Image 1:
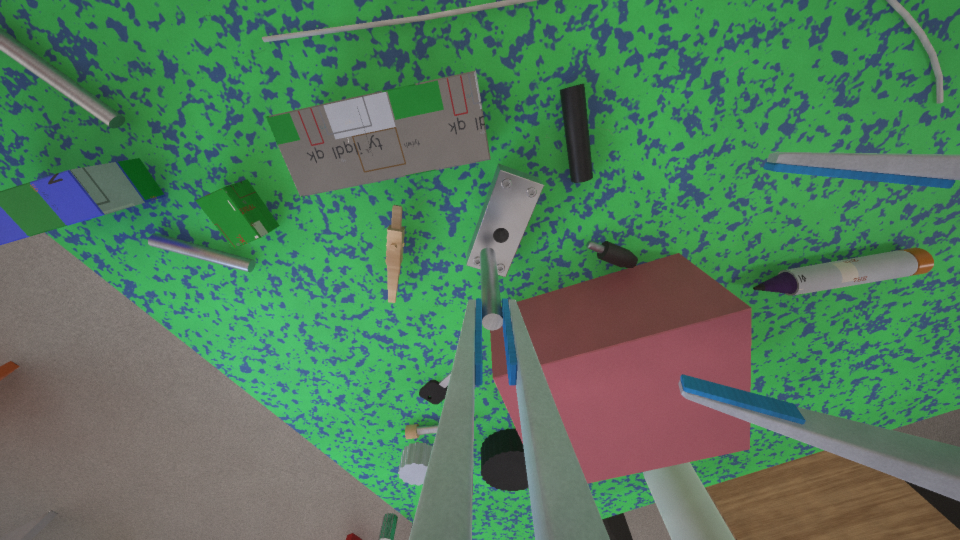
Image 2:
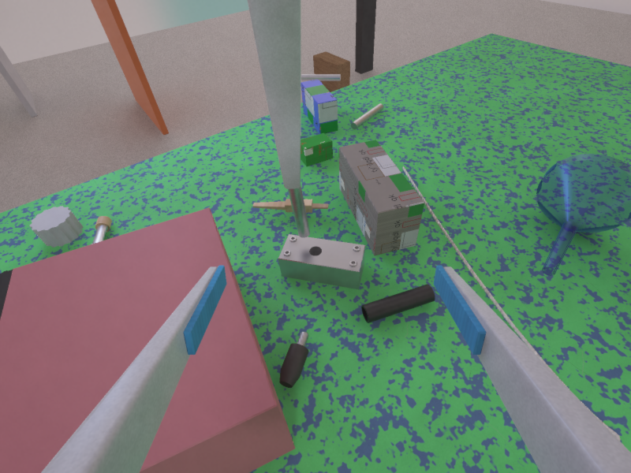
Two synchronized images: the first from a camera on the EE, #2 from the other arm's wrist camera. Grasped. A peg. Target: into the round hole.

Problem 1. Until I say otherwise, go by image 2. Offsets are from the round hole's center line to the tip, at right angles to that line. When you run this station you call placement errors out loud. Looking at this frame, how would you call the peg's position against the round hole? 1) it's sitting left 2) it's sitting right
1

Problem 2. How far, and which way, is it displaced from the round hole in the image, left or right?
6.7 mm left

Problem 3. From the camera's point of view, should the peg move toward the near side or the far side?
Toward the near side.

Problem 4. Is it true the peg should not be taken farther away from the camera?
Yes

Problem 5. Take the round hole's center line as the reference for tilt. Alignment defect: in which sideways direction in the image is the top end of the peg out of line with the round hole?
Left

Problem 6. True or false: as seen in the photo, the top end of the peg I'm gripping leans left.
True
